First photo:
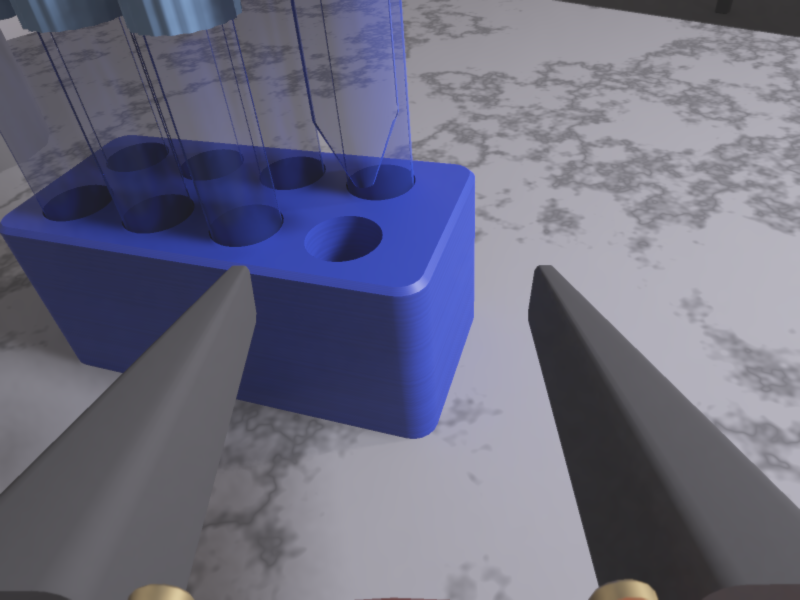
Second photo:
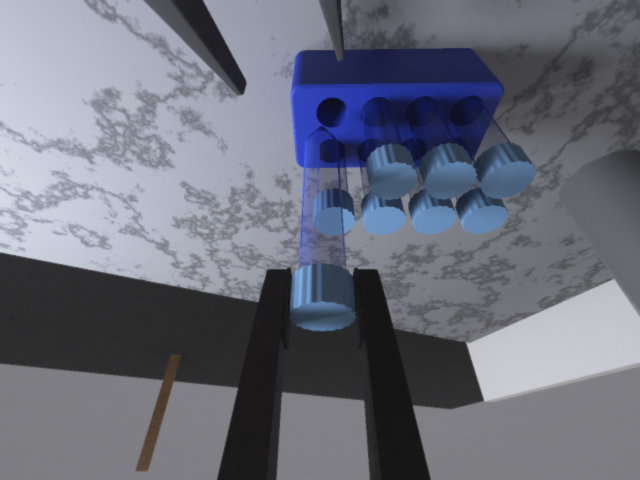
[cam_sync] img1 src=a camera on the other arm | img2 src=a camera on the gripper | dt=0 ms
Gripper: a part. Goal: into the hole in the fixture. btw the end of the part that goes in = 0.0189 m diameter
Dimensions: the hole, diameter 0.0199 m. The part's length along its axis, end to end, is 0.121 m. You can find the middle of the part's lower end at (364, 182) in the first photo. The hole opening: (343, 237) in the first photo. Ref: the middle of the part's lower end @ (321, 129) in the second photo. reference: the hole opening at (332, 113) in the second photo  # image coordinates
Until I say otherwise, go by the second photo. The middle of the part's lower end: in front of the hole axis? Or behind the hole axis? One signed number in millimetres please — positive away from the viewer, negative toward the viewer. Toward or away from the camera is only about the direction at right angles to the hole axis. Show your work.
The second photo: leading end at (321, 129), hole at (332, 113)
The first photo: leading end at (364, 182), hole at (343, 237)
Let g be the gap along the axis, d the offset away from the second photo's camera, and s the offset to the right in the second photo
s ≈ -6.7 mm
In the second photo it looks 8.8 mm out along the axis: 0.47 g + 0.88 d + 0.03 s = 8.8
In the first photo it looks 11.9 mm out along the axis: 0.82 g + 0.51 d + 0.25 s = 11.9
Solving: g = 15.3 mm, d = 2.1 mm
Answer: +2.1
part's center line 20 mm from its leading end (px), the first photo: (353, 100)
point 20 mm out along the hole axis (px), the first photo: (331, 166)
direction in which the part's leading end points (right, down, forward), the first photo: [0.08, 0.75, 0.66]
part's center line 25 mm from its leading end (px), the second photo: (321, 154)
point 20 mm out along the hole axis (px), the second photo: (332, 130)
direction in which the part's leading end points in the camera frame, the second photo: [0.00, -0.78, 0.63]
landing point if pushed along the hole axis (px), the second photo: (321, 116)
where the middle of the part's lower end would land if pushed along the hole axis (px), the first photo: (371, 236)
